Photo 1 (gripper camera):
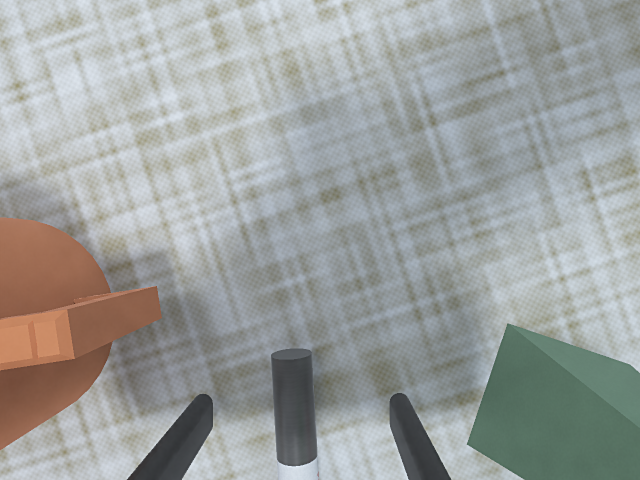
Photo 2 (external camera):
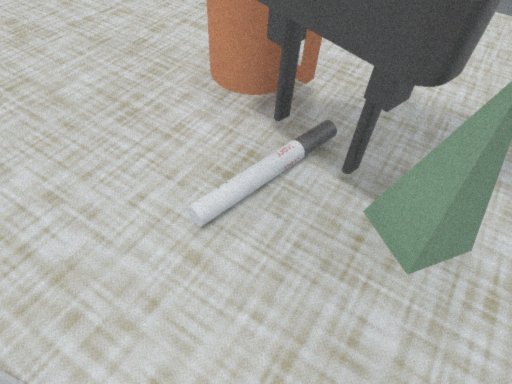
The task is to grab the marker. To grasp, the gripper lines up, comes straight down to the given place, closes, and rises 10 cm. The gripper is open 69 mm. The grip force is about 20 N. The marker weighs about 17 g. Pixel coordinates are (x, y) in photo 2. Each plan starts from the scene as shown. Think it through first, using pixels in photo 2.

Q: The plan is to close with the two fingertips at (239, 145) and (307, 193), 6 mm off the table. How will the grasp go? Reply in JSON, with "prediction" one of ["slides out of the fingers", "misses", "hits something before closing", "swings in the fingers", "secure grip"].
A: Way in: clear.
The fingers overlap it by 10 mm from their tips.
Width at the pads: 15 mm
Once gripped, the pads press on it head-on.
Weight: about 17 g
Center of mass: (270, 166), 1 mm horizontally from the middle of where it's gripped
The pads can hold that.
Answer: {"prediction": "secure grip"}

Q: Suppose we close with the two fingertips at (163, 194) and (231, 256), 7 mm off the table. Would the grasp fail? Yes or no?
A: Way in: clear.
The fingers overlap it by 9 mm from their tips.
Width at the pads: 15 mm
Once gripped, the pads press on it head-on.
Weight: about 17 g
Center of mass: (270, 166), 69 mm horizontally from the middle of where it's gripped
The pads can hold that.
Answer: No

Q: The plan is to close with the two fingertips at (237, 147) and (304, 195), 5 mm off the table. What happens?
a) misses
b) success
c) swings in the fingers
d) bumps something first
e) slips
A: Way in: clear.
The fingers overlap it by 11 mm from their tips.
Width at the pads: 15 mm
Once gripped, the pads press on it head-on.
Weight: about 17 g
Center of mass: (270, 166), 1 mm horizontally from the middle of where it's gripped
The pads can hold that.
Answer: b

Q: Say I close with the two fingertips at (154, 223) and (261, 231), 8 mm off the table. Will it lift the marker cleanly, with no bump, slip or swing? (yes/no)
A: Way in: clear.
The fingers overlap it by 7 mm from their tips.
They meet a corner or a slope.
That's too steep for friction to hold.
Answer: no

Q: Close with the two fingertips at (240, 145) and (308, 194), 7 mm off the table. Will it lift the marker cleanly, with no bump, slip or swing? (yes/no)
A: Way in: clear.
The fingers overlap it by 9 mm from their tips.
Width at the pads: 15 mm
Once gripped, the pads press on it about 5° from head-on.
Weight: about 17 g
Center of mass: (270, 166), 1 mm horizontally from the middle of where it's gripped
The pads can hold that.
Answer: yes
